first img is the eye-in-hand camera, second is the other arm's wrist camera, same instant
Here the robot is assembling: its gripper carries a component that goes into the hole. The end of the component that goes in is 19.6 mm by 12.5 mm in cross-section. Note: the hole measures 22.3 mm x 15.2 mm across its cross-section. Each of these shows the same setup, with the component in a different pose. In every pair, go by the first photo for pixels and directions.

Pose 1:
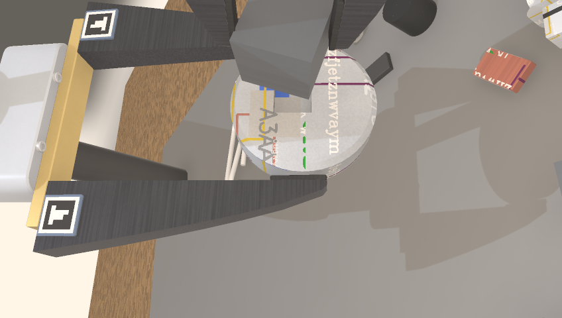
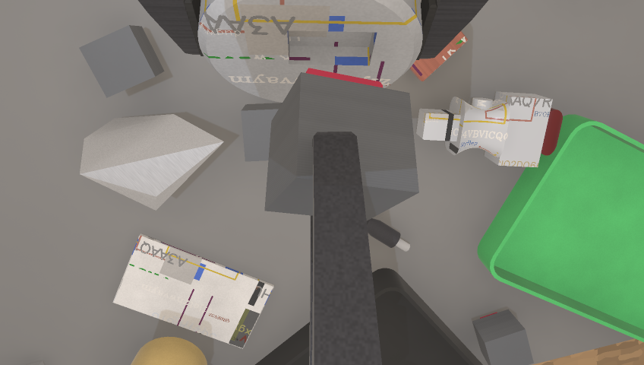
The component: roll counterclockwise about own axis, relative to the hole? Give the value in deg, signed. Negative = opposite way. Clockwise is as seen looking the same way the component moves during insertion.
-18
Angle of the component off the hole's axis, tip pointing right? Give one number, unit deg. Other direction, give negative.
0
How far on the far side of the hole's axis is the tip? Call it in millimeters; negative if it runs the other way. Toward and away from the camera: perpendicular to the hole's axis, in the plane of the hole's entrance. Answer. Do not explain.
+1.4
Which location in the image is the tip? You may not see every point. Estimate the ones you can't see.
[287, 69]

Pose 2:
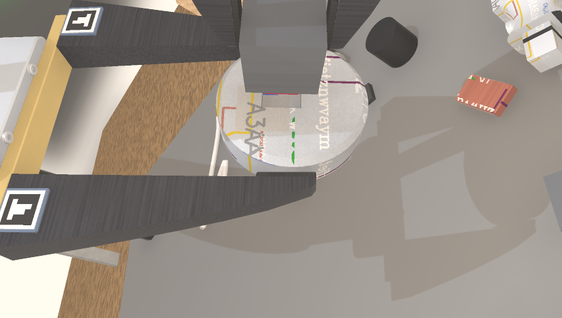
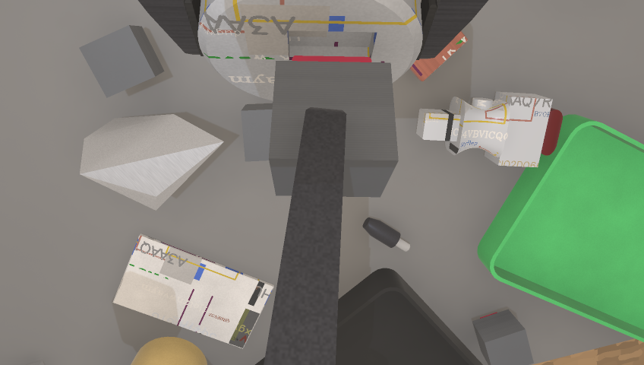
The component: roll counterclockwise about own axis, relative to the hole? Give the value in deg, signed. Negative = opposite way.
0
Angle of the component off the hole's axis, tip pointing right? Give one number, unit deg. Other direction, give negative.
0
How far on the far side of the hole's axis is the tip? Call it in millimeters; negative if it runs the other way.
0.0
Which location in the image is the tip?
[282, 74]

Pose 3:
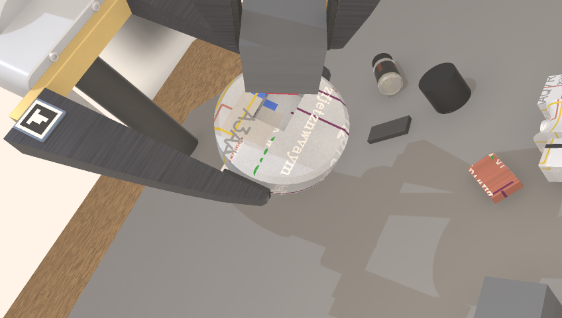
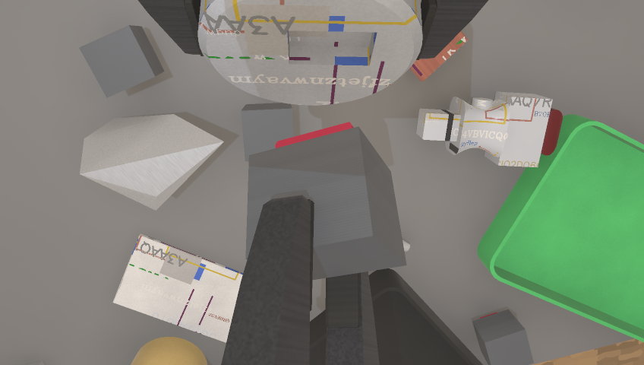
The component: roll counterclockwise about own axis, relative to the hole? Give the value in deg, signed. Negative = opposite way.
+24
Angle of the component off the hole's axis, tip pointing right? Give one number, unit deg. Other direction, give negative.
+4
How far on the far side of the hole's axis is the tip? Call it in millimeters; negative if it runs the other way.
-2.0
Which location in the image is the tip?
[282, 74]

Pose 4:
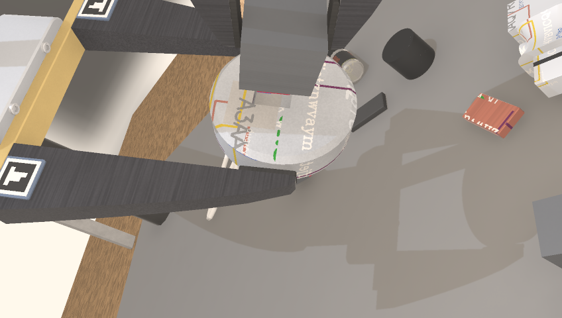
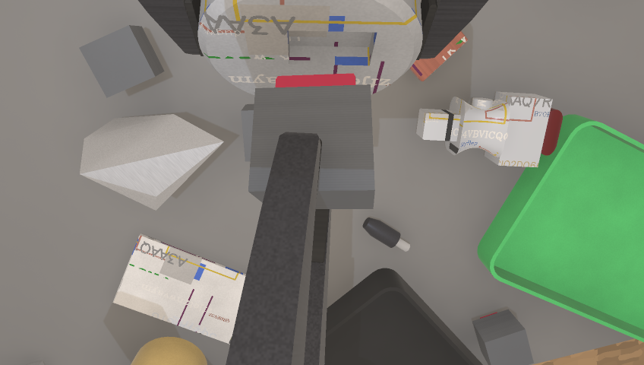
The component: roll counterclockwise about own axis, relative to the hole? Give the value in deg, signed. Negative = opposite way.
+7
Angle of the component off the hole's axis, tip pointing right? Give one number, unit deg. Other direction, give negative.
-7
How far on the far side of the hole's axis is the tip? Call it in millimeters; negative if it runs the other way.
-3.3
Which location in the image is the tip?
[274, 73]
